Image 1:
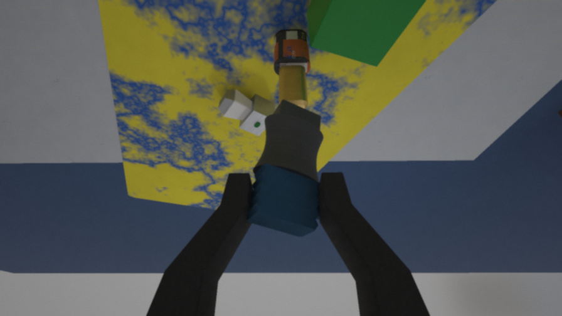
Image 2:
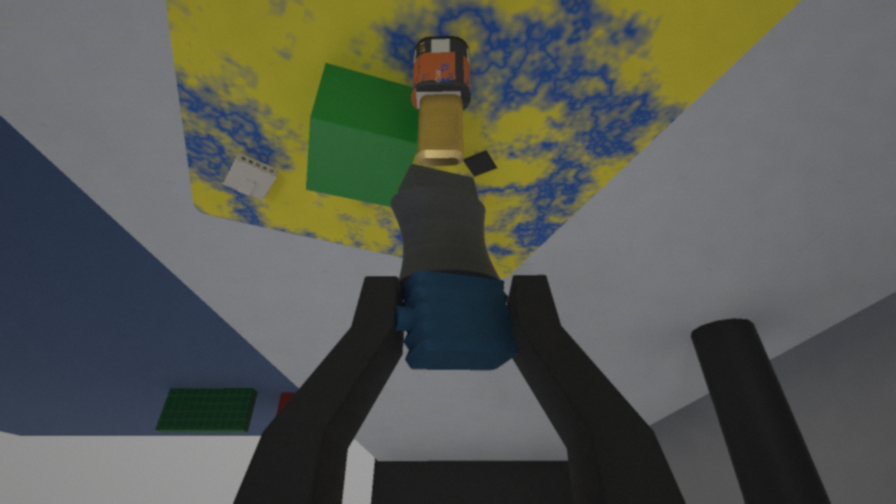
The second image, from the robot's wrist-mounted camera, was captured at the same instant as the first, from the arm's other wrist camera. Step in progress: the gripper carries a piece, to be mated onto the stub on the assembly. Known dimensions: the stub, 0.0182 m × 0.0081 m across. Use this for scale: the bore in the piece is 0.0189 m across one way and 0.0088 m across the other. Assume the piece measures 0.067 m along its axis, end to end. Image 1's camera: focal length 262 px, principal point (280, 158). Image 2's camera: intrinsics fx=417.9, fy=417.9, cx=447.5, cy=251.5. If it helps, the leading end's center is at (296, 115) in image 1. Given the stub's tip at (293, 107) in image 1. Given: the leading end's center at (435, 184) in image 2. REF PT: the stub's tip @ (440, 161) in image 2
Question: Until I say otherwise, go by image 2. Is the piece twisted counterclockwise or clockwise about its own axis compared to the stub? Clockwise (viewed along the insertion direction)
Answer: Clockwise
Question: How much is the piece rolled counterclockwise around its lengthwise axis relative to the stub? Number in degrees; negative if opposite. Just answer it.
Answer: -26
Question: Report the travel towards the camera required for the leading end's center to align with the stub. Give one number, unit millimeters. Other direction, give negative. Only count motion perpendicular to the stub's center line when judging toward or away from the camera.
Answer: 2.7
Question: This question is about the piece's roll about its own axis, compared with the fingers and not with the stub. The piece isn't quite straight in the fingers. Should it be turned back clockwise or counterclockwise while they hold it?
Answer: It should be turned back counterclockwise, 26 degrees.
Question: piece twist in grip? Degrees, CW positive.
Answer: +26°
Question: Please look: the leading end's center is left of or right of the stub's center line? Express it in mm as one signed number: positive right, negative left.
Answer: -1.4
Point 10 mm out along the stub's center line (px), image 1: (293, 119)
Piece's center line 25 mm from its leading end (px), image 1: (291, 149)
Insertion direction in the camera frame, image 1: [0.00, -0.83, 0.56]
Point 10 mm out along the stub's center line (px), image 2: (439, 181)
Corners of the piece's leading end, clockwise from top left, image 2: (411, 162), (474, 177), (457, 203), (396, 191)
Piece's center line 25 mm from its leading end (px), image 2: (444, 239)
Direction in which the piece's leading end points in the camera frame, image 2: [-0.14, -0.83, 0.55]
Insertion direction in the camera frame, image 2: [0.00, -0.83, 0.56]
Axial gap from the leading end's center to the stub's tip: 8.9 mm
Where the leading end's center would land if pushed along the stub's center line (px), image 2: (436, 166)
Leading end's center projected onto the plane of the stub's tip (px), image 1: (296, 104)
